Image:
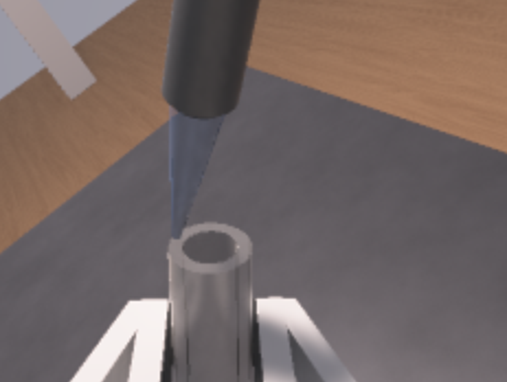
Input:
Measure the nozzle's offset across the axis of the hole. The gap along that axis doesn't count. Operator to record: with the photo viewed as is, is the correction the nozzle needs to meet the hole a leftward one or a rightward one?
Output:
Rightward
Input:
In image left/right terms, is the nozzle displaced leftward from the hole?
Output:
Yes
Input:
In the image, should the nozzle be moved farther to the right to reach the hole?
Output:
Yes
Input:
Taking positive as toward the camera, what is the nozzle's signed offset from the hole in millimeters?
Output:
-1.4 mm
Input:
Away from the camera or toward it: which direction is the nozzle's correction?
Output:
Toward the camera.
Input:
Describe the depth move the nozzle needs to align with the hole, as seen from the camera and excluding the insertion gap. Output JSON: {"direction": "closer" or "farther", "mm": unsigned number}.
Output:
{"direction": "closer", "mm": 1.4}
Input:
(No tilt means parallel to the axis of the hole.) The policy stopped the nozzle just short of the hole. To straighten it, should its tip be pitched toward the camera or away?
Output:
Its tip should be pitched toward the camera.
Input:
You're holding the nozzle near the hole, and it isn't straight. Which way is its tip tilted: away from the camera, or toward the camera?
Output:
away
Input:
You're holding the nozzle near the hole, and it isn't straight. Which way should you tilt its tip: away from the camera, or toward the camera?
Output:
toward
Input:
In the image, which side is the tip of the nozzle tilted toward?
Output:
Left
